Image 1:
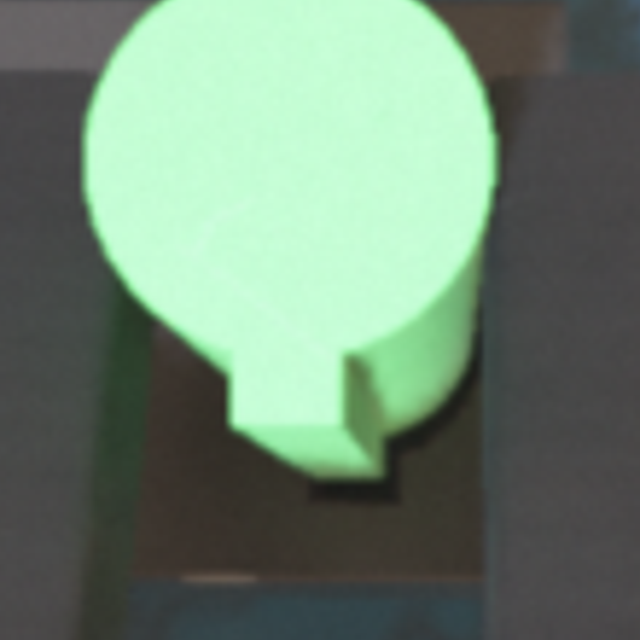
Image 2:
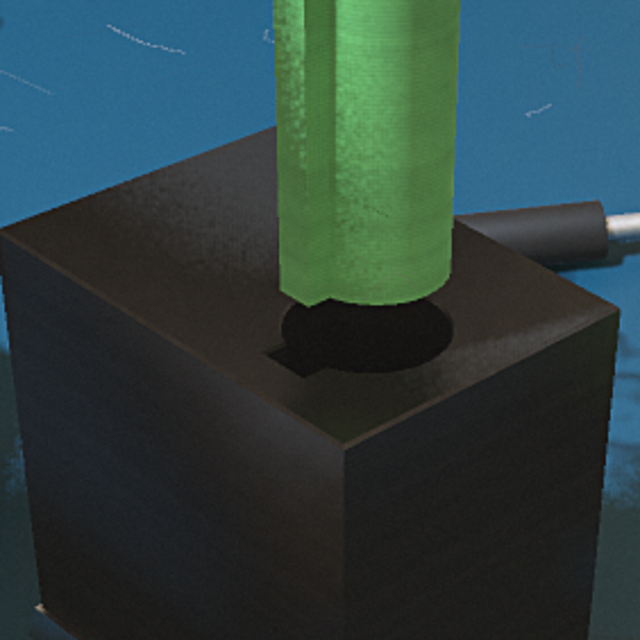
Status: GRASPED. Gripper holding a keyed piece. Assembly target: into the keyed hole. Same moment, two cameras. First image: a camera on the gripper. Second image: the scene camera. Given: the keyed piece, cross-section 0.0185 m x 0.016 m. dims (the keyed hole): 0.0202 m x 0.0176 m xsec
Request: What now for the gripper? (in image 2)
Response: It's lined up and straight, so push it straight in.

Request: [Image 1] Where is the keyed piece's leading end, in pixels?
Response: (350, 318)

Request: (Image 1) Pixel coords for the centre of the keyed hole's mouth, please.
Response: (353, 336)

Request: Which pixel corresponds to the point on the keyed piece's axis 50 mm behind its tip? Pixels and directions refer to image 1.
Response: (320, 240)

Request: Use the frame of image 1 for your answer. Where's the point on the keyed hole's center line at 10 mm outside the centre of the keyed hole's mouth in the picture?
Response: (348, 325)

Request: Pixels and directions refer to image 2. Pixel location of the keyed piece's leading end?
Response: (372, 264)

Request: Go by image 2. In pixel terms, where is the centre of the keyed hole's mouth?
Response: (367, 325)

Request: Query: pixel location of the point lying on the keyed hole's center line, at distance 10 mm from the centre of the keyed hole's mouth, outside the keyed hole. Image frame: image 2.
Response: (367, 240)

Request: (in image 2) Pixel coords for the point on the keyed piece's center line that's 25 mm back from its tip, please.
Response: (374, 30)

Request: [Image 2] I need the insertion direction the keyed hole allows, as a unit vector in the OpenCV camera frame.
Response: [-0.09, 0.75, 0.65]

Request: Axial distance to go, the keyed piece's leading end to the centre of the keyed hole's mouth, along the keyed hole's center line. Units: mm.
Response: 7 mm

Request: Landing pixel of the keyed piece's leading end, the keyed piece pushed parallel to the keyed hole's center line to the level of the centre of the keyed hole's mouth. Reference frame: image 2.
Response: (371, 323)

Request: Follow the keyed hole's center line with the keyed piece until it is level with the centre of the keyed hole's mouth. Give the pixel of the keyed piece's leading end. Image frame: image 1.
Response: (353, 326)
